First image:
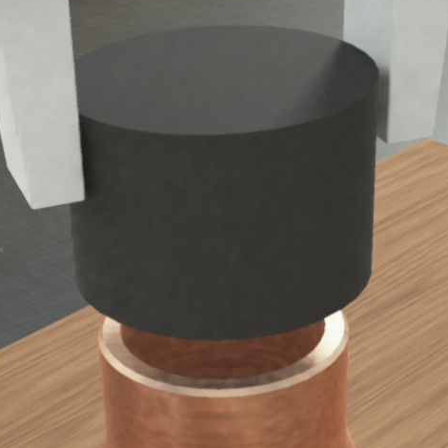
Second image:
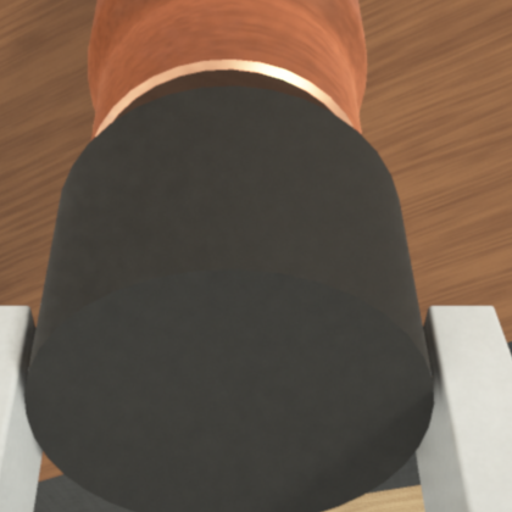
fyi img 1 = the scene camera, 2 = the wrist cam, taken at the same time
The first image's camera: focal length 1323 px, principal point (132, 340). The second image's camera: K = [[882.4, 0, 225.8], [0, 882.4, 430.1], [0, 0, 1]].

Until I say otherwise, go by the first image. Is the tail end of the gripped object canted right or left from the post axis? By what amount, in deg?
0 degrees
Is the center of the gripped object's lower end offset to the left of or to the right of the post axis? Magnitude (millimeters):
0.2 mm right
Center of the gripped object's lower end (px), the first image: (222, 266)
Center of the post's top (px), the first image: (222, 324)
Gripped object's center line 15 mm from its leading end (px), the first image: (219, 173)
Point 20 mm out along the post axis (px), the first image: (218, 204)
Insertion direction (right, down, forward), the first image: [0.06, 0.86, 0.51]
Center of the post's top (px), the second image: (226, 194)
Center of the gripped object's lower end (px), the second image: (229, 240)
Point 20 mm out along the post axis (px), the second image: (226, 297)
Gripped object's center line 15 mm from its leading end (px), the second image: (229, 324)
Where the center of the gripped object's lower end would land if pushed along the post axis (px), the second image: (229, 192)
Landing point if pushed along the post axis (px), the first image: (223, 323)
